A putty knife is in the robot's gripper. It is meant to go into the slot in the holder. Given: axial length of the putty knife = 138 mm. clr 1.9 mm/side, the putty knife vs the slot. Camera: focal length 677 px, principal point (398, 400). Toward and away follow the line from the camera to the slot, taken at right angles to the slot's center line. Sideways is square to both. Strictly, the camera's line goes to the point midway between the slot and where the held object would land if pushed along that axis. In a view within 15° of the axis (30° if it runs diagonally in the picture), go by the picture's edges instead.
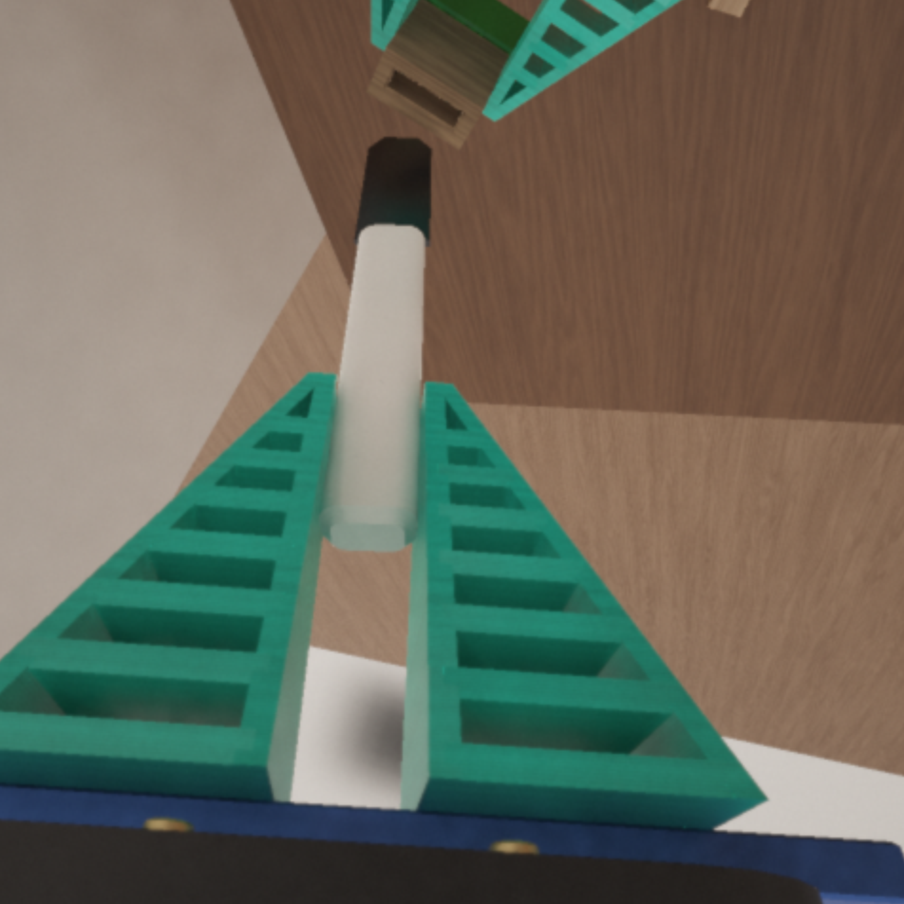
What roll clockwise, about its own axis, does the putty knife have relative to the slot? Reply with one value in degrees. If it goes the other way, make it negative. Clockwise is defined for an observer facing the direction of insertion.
-26

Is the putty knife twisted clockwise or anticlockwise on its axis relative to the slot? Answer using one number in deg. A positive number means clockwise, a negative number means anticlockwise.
-26

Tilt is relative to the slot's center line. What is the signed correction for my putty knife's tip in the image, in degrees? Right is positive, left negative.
11°

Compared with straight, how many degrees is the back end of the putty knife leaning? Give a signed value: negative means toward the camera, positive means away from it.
-12°

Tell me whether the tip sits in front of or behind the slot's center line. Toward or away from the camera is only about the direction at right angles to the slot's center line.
Behind

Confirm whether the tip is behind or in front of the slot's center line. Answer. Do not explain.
Behind

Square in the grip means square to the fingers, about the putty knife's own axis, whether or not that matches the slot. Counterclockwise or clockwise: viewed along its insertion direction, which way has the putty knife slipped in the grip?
It has slipped counterclockwise in the grip.

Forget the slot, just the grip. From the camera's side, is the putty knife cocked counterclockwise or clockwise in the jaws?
counterclockwise

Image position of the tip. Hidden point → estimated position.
(400, 138)

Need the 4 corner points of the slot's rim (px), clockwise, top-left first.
(394, 70), (462, 113), (453, 129), (386, 87)

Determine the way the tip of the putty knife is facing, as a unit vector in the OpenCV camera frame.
[0.04, -0.73, 0.69]

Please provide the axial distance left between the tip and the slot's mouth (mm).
1.5

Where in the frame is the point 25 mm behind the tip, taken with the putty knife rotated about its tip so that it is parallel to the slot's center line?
(373, 185)

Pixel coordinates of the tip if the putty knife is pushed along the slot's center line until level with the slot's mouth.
(402, 136)
